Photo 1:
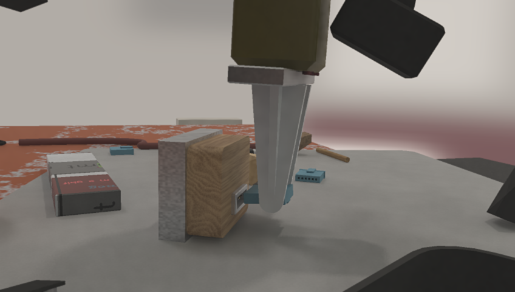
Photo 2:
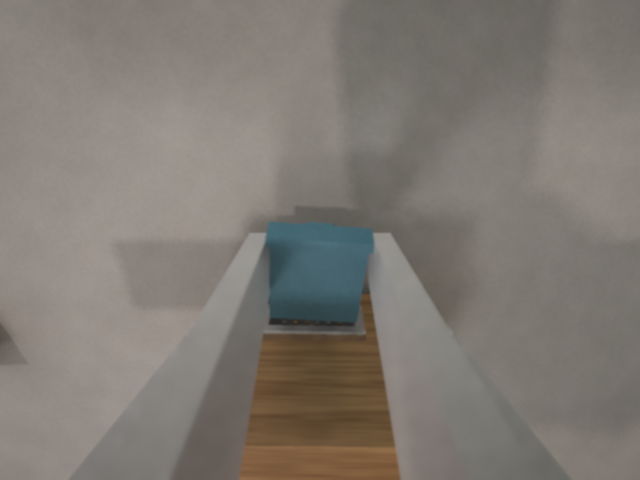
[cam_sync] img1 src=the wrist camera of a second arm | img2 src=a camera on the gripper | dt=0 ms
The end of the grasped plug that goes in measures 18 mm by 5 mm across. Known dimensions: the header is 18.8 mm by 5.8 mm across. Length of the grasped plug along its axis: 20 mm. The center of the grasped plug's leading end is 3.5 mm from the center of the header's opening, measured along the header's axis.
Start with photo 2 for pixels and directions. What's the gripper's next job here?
Swing the grasped plug's tail end 3° left and 5° to the far side, pivoting on its leading end. Move the grasped plug 3 mm to the far side. Then slide it straight in.
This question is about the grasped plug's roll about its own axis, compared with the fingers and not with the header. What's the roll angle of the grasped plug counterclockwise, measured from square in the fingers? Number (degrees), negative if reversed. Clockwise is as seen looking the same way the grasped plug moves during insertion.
0
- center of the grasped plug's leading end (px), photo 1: (248, 193)
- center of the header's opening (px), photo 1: (241, 198)
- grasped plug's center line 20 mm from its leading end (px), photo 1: (288, 194)
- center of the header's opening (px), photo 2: (312, 316)
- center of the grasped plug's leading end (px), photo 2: (313, 312)
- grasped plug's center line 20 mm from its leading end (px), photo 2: (320, 233)
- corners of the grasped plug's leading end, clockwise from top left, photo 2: (272, 302), (354, 306), (356, 323), (269, 318)
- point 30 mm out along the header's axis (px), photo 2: (314, 190)
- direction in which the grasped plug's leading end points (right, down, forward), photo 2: [-0.07, 0.83, 0.55]
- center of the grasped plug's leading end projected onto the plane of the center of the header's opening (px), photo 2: (313, 325)
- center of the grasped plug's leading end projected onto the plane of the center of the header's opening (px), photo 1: (241, 193)
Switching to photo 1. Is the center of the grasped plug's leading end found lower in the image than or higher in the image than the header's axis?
higher
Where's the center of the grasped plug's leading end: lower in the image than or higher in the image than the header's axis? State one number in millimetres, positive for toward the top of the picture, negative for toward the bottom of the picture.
3
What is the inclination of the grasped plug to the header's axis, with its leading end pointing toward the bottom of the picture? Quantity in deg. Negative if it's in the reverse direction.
4
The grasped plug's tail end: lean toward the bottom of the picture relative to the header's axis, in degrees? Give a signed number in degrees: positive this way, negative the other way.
-4
